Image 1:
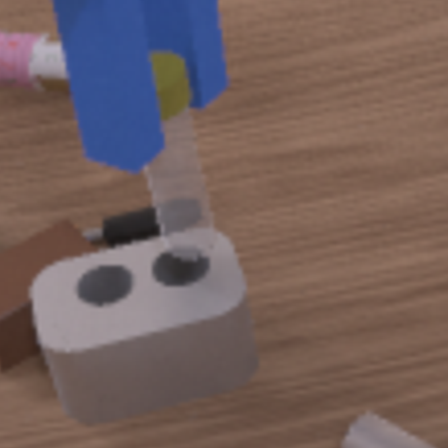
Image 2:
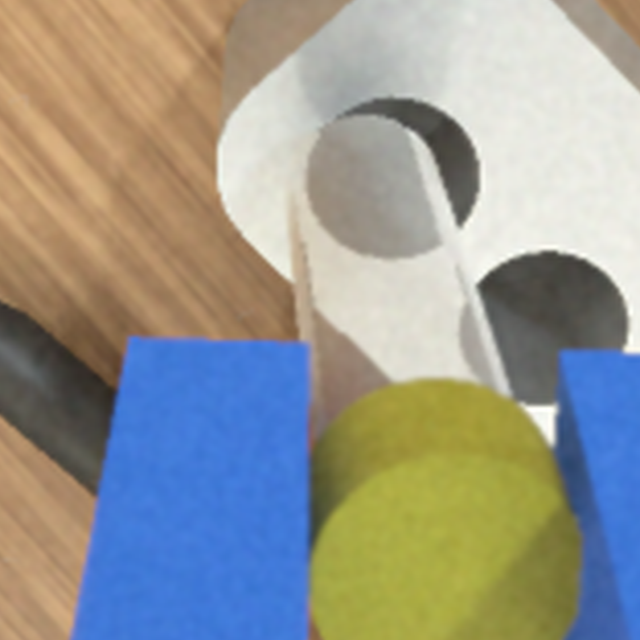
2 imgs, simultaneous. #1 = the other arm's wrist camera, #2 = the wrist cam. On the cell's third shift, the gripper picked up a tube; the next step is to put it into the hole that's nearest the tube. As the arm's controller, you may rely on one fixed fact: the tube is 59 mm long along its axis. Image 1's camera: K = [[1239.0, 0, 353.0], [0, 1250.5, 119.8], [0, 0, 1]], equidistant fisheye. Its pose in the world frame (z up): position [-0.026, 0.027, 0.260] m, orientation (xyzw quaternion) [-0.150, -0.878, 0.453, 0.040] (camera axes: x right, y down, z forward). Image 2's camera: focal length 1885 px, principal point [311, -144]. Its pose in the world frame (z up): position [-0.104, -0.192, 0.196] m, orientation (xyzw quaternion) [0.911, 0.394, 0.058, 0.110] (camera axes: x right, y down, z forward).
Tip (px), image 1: [190, 242]
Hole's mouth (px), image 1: [180, 266]
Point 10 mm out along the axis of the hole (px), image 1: [174, 239]
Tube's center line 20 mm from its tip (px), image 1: [178, 188]
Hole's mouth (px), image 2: [393, 179]
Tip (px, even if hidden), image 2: [360, 184]
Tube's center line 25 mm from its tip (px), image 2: [389, 315]
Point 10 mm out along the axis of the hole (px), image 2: [399, 225]
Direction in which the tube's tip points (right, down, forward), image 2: [-0.07, -0.25, 0.97]
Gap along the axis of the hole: 6.6 mm
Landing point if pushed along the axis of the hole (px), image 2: [357, 155]
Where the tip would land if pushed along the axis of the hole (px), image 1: [194, 260]
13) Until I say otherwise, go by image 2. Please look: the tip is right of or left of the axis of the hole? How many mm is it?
3.1 mm left
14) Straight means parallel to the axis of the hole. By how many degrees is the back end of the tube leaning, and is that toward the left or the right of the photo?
3°, toward the right.
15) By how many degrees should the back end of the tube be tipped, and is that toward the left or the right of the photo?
3°, toward the left.
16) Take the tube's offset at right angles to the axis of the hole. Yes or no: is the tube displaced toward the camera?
Yes
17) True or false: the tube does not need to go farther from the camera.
False
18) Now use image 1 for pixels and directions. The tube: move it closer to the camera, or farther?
Closer
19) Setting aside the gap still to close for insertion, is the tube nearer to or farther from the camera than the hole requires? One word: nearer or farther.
farther
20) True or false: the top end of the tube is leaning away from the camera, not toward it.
False
